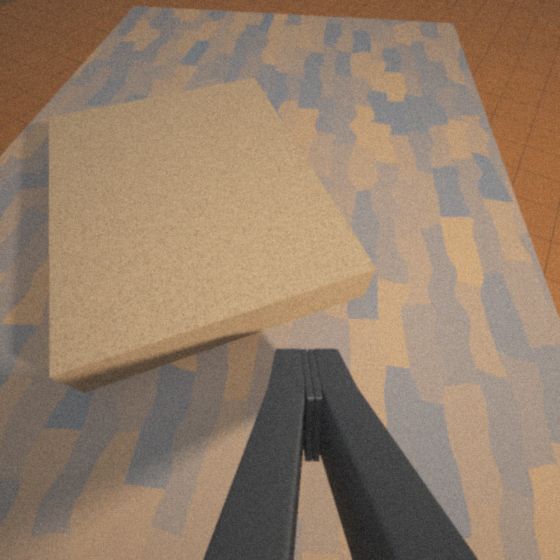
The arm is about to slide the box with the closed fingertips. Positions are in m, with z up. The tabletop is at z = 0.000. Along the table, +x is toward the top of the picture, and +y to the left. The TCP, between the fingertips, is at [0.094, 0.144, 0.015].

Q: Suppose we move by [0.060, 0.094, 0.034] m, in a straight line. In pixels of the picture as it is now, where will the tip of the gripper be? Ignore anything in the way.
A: [65, 196]

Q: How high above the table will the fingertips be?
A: 0.049 m

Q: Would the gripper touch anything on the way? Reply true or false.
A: true
